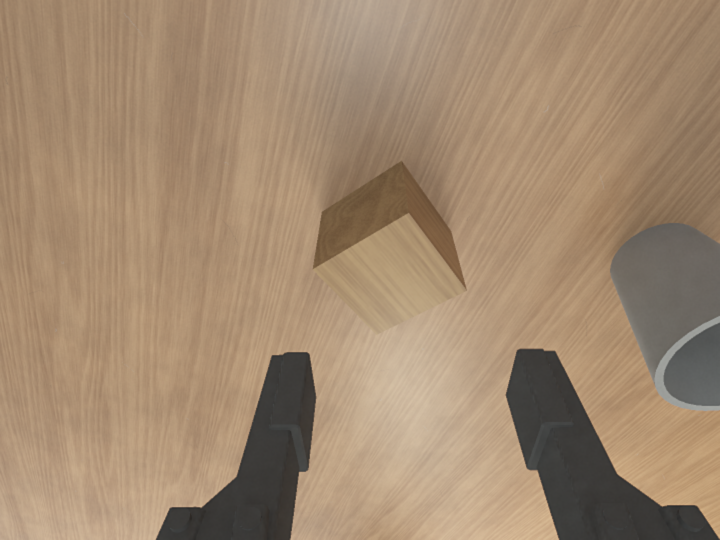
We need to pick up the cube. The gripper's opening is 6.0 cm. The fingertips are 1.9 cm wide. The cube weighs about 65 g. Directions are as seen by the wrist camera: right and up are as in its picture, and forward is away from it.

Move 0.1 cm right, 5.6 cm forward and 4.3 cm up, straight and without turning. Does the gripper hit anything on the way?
Yes.

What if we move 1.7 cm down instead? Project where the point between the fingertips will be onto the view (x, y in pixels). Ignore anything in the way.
[412, 428]

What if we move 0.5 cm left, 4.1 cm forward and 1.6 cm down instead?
[387, 391]
